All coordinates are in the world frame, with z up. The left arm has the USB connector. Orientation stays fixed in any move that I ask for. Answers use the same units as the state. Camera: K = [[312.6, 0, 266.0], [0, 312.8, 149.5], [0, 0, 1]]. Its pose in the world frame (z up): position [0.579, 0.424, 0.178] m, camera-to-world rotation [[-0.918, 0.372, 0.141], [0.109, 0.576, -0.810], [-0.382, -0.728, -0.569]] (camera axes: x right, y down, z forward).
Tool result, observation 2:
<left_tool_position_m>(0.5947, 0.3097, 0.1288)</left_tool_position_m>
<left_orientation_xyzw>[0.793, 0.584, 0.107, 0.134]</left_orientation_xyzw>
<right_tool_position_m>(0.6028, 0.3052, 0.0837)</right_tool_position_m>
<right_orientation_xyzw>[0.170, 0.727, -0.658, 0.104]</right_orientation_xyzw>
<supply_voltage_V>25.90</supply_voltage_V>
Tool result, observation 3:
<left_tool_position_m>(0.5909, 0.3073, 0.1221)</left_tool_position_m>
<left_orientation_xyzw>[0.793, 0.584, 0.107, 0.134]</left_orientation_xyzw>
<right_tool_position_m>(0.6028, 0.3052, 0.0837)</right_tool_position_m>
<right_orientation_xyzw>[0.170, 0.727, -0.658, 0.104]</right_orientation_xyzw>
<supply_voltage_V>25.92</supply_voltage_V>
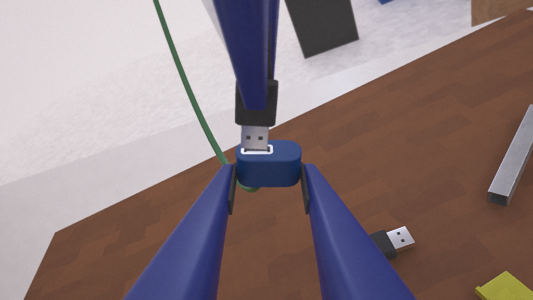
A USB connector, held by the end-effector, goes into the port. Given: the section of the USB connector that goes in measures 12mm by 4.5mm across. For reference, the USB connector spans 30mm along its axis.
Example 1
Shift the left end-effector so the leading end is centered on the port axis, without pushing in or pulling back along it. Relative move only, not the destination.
(-0.0015, -0.0039, -0.0005)
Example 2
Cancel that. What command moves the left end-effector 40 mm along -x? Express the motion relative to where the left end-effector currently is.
(-0.0400, 0.0000, 0.0000)
